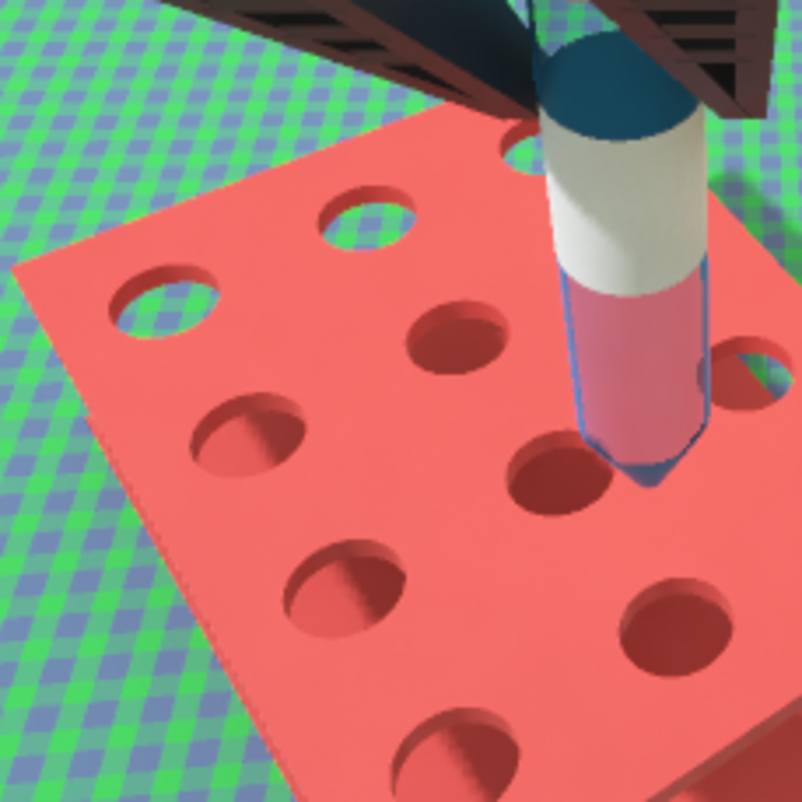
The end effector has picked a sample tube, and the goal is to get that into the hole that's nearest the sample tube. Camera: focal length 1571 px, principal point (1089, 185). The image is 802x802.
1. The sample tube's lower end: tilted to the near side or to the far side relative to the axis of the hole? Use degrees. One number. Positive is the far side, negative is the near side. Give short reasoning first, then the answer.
If it were straight, the sample tube would be seen about 36° from end-on
It's seen about 34° from end-on
Its top leans 36 - 34 = 2° to the near side, so its lower end points to the far side
So: 2

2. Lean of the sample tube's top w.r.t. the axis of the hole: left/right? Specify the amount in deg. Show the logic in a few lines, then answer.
Lower end at (649, 475)
50 mm back along its center line: (632, 231)
If it were straight, that would be at (623, 220)
The difference has a component of 7.5 px right
At about 9.09 px/mm, that's 7.5 / 9.09 = 0.8 mm
Its top leans asin(0.8 / 50) = 1° that way, so its lower end points left
So: Right, 1°
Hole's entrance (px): (676, 626)
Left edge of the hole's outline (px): (618, 635)
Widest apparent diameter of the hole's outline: 117 px
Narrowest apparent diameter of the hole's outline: 98 px
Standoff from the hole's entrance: 44.9 mm
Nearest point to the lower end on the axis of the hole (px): (661, 457)
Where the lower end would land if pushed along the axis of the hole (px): (666, 643)
